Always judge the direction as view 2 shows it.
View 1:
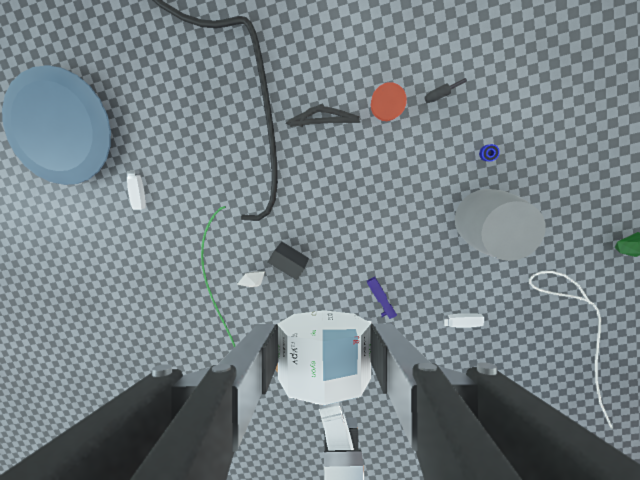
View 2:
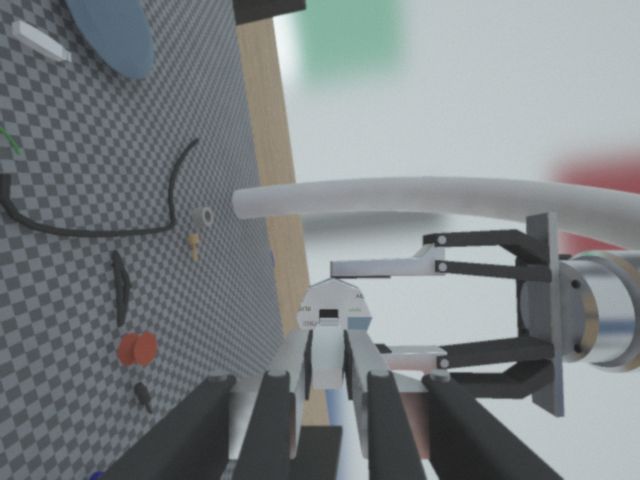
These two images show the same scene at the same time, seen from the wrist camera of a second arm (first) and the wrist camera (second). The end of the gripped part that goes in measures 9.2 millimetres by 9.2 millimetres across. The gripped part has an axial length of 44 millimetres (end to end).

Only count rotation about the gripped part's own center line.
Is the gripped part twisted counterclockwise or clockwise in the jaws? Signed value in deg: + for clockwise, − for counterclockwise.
0
